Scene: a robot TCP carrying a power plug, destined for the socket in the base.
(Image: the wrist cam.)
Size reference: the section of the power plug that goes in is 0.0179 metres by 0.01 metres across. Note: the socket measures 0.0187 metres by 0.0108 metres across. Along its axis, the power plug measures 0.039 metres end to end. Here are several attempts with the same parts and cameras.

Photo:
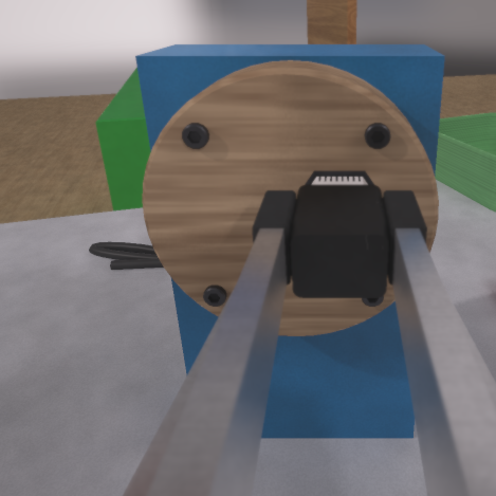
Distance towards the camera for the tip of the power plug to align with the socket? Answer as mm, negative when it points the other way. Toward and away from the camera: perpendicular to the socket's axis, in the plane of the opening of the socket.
0.0

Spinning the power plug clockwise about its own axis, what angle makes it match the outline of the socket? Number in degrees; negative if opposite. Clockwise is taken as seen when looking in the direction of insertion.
0

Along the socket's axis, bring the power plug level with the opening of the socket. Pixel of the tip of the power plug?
(339, 192)

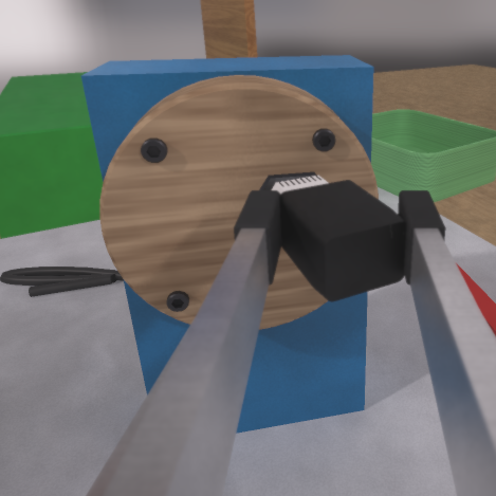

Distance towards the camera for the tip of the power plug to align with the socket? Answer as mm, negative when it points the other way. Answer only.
-5.4

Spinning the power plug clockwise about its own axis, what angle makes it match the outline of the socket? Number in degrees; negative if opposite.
0

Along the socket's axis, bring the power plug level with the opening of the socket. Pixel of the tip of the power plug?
(291, 176)

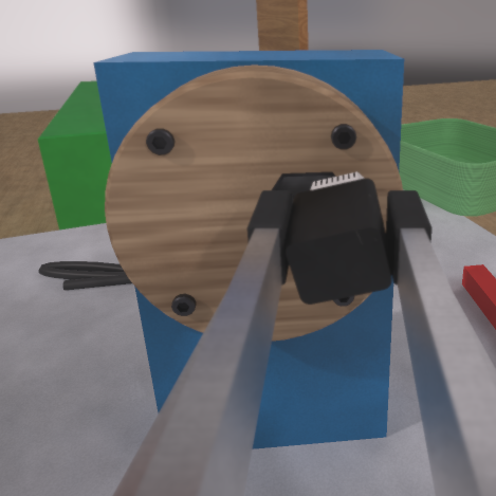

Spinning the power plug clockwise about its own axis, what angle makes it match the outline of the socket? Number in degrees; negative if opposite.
14

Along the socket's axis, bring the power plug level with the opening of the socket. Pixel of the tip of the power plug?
(338, 189)

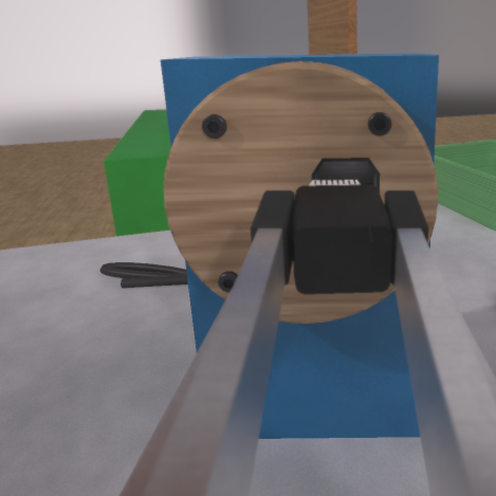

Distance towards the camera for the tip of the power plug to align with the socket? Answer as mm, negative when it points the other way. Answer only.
2.0

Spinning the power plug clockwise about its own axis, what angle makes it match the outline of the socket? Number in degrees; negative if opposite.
-1

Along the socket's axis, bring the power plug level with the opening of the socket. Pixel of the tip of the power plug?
(335, 184)

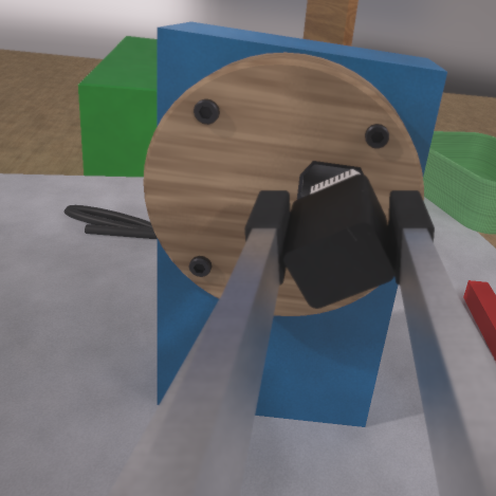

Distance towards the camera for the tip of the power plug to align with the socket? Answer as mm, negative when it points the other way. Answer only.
-0.9

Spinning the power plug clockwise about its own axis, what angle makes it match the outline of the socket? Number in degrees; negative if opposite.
33

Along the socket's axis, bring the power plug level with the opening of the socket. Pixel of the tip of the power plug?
(339, 181)

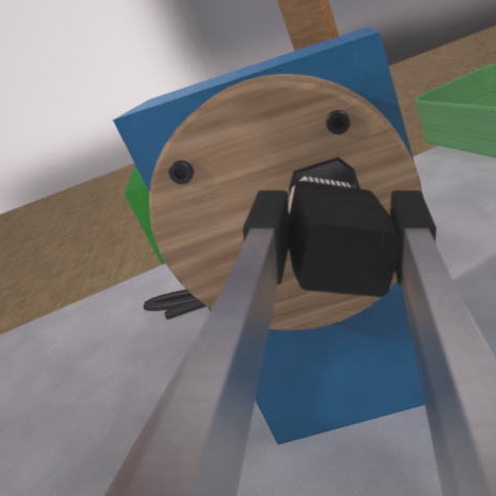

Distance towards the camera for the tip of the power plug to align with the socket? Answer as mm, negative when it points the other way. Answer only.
-0.3

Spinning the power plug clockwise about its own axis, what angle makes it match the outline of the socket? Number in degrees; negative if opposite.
-30

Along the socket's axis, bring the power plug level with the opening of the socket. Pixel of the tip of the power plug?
(322, 182)

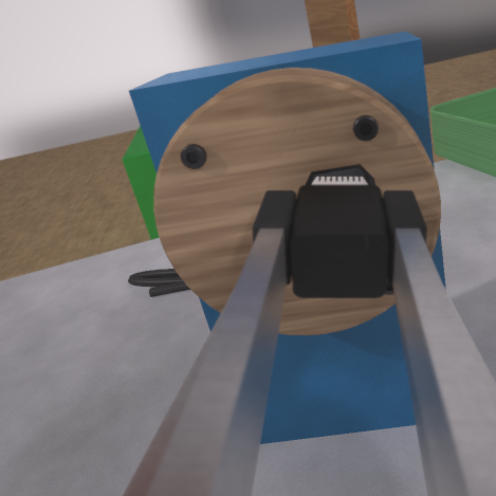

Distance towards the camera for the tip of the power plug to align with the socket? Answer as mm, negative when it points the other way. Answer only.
-0.2

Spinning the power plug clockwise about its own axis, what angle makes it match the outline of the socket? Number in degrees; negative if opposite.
-10

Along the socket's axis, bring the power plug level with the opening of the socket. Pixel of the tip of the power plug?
(339, 187)
